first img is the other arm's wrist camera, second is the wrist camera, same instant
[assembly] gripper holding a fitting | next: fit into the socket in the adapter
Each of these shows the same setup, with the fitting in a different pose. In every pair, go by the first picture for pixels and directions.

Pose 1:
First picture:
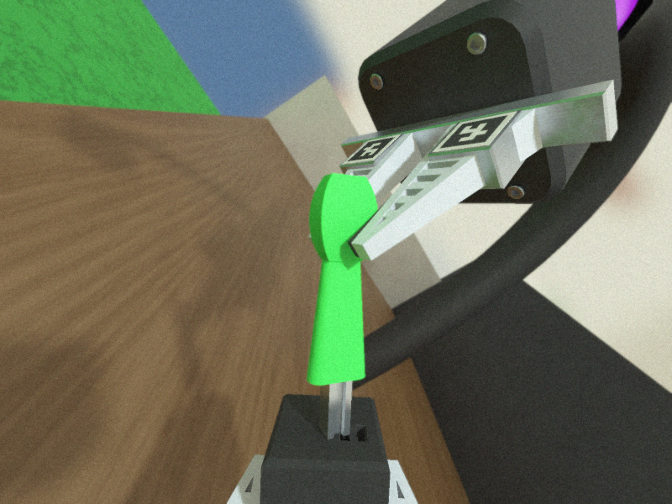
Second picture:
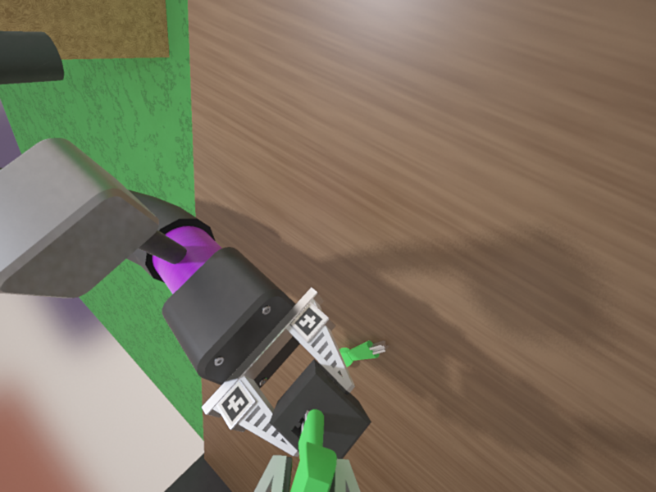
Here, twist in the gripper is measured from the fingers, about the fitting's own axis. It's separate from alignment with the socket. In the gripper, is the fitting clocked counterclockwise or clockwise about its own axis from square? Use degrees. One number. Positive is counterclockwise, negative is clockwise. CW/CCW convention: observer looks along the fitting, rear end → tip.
-15
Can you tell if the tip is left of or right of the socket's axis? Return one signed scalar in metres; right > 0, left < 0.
-0.0051
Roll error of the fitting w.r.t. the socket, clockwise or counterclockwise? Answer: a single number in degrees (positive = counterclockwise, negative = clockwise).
24
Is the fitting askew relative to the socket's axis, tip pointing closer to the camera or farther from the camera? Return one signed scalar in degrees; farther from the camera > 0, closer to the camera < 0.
0
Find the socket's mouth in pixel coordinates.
(353, 432)

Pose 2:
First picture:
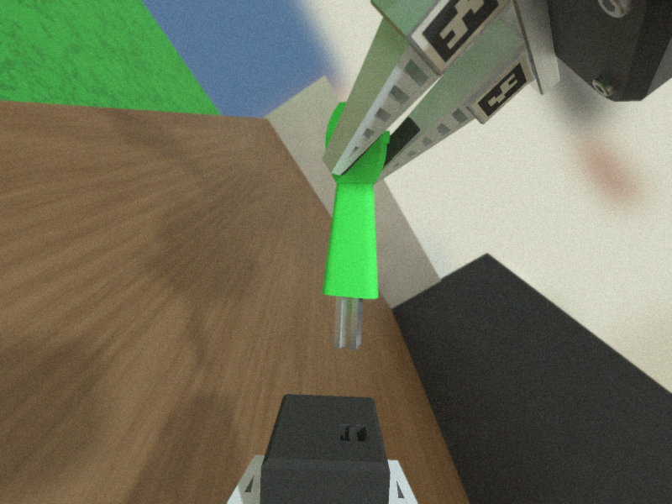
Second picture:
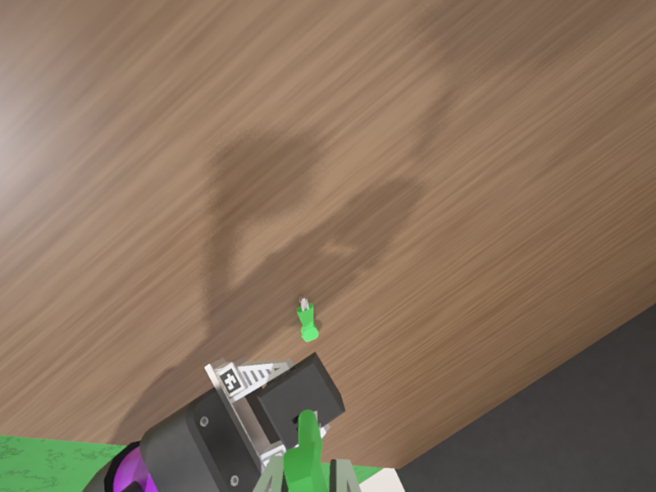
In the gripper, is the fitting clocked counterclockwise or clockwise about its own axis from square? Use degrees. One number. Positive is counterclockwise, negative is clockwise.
20
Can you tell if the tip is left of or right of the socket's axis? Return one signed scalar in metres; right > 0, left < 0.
-0.0027
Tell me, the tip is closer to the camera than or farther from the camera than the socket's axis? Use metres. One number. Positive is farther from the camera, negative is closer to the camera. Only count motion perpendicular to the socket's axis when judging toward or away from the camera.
0.0078
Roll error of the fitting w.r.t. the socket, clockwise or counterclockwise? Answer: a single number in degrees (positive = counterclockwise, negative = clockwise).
-16
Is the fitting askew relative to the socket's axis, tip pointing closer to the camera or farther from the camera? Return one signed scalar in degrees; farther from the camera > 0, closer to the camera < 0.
0
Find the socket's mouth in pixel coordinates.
(353, 432)

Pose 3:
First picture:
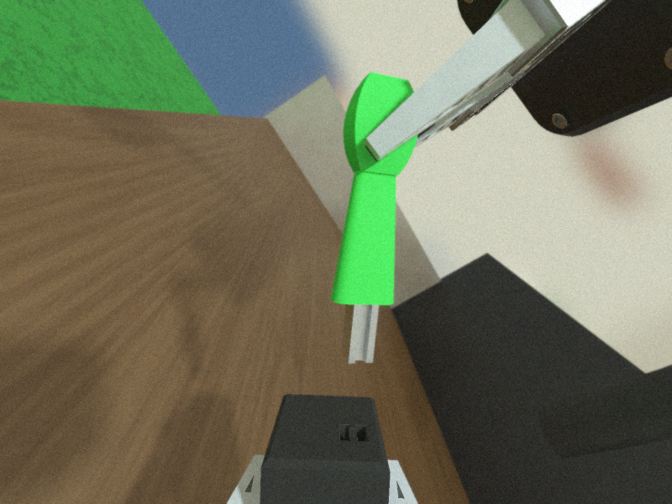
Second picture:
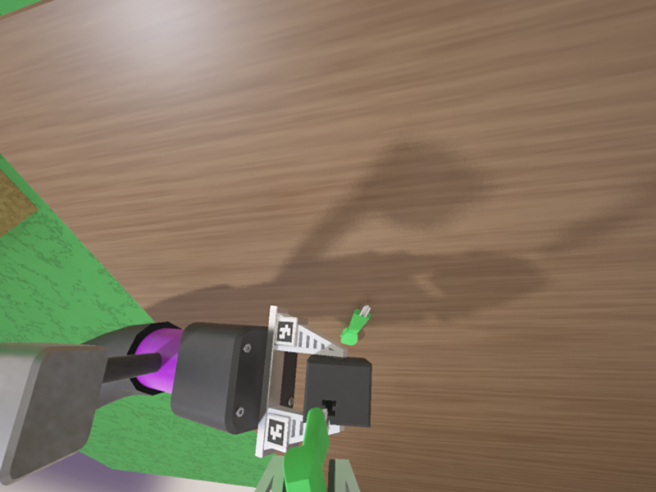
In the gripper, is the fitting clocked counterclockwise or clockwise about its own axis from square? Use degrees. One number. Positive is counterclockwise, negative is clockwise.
16
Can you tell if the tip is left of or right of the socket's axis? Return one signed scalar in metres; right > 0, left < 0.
-0.0002
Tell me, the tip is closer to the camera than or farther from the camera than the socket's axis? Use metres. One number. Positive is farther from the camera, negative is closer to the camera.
-0.0033
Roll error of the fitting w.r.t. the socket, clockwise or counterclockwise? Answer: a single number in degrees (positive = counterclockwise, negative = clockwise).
16
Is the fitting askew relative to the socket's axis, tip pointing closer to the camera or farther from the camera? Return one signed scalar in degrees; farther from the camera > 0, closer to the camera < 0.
2
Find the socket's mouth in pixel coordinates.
(353, 432)
